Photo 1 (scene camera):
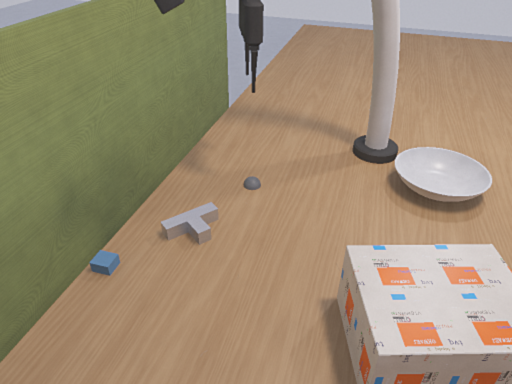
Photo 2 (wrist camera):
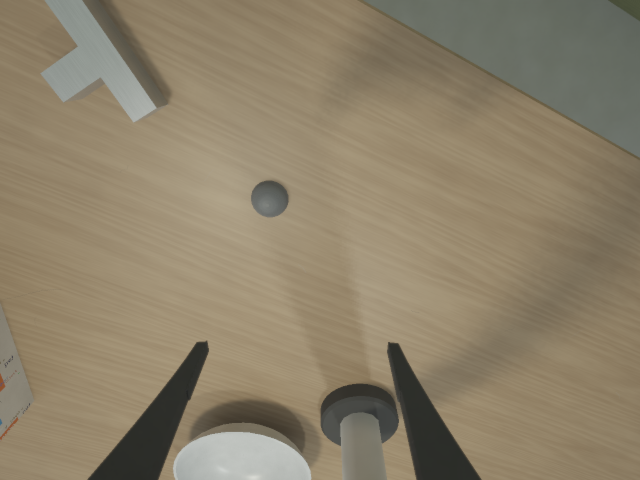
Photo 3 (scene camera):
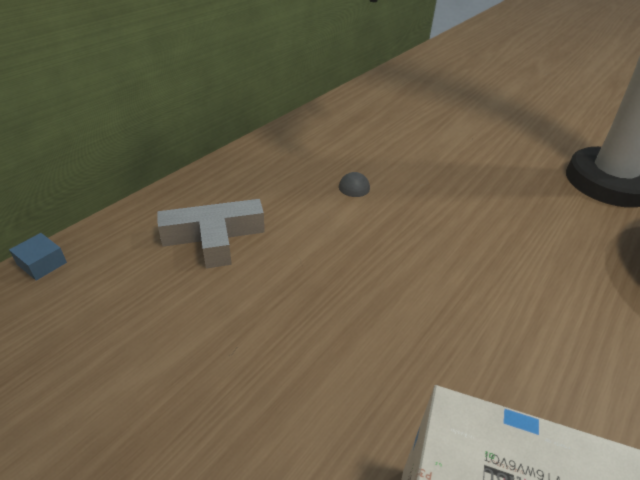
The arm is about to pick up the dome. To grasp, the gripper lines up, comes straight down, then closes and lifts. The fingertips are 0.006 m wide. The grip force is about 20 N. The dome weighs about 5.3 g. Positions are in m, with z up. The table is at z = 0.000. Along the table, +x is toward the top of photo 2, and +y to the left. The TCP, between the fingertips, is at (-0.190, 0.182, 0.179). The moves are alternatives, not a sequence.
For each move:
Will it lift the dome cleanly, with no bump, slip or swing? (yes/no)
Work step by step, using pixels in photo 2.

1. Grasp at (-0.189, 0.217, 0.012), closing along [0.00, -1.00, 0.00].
Open fingertips: (222, 203) and (313, 203)
Their height above the table: 0.012 m
Way in: clear.
The fingers overlap it by 0.004 m from their tips.
They meet a corner or a slope.
That's too steep for friction to hold.
Answer: no

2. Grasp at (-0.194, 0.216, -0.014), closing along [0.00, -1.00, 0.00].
Open fingertips: (231, 197) and (315, 198)
Their height above the table: -0.014 m
Way in: a finger hits the table at (227, 206).
Answer: no
